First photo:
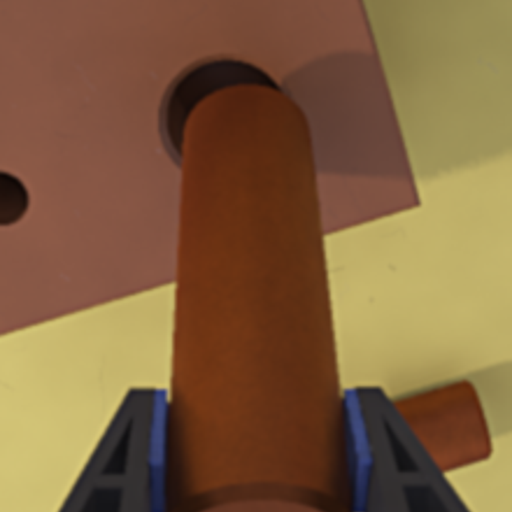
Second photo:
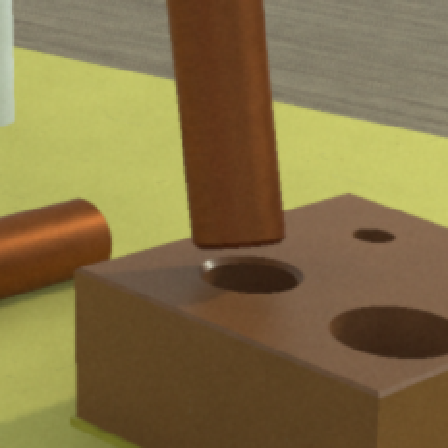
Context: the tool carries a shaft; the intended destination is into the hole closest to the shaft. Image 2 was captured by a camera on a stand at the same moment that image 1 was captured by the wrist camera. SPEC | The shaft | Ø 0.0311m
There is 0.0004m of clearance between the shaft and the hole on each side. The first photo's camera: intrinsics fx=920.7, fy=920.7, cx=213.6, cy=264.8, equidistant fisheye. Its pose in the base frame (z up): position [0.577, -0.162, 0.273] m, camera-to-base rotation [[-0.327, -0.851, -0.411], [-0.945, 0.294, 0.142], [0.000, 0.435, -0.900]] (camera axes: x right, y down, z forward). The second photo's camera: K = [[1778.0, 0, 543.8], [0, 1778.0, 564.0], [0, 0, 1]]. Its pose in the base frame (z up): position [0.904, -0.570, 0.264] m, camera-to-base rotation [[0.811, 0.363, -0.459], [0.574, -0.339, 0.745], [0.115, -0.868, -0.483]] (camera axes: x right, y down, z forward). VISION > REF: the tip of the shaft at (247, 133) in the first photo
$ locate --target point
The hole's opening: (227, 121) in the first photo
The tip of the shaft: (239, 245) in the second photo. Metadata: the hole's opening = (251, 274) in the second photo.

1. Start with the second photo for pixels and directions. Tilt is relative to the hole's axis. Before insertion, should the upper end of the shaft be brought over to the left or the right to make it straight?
right
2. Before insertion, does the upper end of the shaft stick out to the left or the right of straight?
left
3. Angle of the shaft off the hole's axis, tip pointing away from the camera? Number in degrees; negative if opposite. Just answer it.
-16
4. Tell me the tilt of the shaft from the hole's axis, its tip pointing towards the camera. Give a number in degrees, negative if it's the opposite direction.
+16
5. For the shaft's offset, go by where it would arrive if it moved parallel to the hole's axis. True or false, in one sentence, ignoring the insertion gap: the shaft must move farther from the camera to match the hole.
True, it must move farther from the camera.
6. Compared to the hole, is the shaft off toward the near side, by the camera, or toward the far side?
Toward the near side, 2.3 mm.
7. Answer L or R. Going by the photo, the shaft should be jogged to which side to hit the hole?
R
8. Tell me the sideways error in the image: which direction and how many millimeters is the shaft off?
Left, 4.1 mm
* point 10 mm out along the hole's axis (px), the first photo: (228, 133)
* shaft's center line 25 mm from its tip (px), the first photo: (249, 197)
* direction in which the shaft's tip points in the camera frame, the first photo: [0.01, -0.69, 0.72]
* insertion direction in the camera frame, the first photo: [0.00, -0.43, 0.90]
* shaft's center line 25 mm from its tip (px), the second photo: (232, 169)
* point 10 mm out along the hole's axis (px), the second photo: (252, 246)
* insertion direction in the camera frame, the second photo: [-0.12, 0.87, 0.48]
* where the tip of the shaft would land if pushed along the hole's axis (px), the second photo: (238, 275)
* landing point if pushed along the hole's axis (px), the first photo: (245, 121)
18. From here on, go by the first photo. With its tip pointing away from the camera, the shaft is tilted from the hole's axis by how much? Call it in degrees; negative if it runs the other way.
-18
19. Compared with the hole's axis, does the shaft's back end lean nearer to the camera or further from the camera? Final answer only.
further
